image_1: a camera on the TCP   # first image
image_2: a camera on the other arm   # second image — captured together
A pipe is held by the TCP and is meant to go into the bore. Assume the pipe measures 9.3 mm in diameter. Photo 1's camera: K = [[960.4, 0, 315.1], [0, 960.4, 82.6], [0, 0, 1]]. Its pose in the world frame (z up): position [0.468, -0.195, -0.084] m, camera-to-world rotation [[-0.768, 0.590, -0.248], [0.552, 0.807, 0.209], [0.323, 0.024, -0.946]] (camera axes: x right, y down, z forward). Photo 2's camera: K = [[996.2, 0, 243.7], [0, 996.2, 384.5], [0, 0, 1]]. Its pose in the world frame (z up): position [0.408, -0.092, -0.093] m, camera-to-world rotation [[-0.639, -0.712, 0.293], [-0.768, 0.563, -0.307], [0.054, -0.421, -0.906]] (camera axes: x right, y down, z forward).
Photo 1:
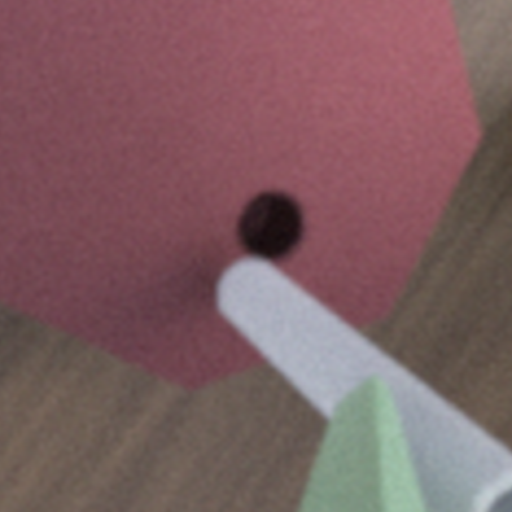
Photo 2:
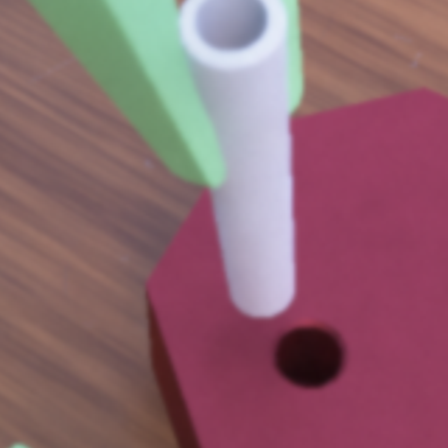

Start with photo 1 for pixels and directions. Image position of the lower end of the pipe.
[248, 291]
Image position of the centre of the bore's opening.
[273, 227]
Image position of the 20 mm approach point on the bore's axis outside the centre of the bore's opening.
[314, 251]
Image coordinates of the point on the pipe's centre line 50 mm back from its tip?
[441, 460]
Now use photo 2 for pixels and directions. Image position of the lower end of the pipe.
[261, 286]
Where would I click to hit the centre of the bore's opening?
[309, 353]
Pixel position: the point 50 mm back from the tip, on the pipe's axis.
[239, 91]
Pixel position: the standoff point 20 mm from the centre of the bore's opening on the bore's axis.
[326, 286]
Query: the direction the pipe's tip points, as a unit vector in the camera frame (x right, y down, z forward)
[0.06, 0.29, 0.96]
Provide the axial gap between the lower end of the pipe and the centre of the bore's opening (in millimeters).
9 mm
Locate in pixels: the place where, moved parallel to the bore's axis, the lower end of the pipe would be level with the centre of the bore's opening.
[257, 317]
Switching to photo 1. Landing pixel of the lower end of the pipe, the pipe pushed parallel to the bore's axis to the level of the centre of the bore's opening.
[232, 277]
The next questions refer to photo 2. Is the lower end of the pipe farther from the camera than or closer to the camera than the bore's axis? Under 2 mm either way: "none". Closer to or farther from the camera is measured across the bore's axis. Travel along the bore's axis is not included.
farther
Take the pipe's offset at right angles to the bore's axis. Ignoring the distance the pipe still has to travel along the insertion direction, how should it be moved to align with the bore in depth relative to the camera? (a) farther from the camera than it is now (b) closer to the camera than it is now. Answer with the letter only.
b
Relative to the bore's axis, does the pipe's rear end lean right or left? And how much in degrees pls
left, 5°
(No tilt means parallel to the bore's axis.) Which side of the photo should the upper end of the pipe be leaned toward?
The right.
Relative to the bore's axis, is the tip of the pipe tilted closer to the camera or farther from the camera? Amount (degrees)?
farther, 9°
